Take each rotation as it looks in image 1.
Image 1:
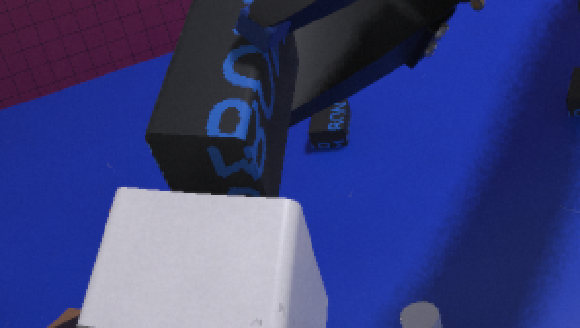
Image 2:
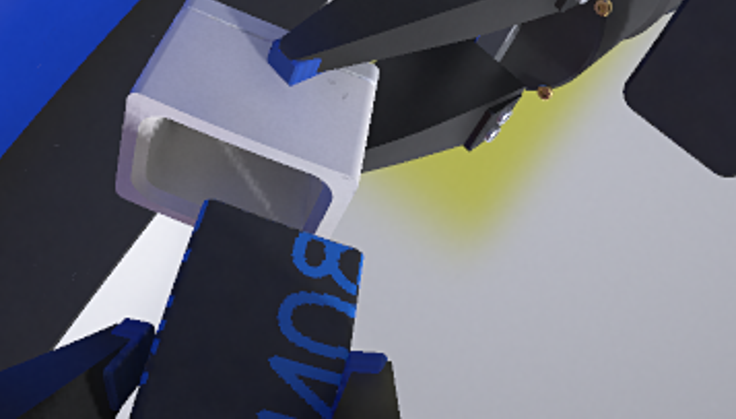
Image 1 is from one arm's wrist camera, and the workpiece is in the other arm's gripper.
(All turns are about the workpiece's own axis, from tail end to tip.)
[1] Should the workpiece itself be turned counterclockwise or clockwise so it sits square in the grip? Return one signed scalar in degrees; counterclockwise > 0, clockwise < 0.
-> -24.1

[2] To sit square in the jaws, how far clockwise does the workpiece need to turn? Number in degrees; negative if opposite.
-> 24.1

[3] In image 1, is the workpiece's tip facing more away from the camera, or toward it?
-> toward
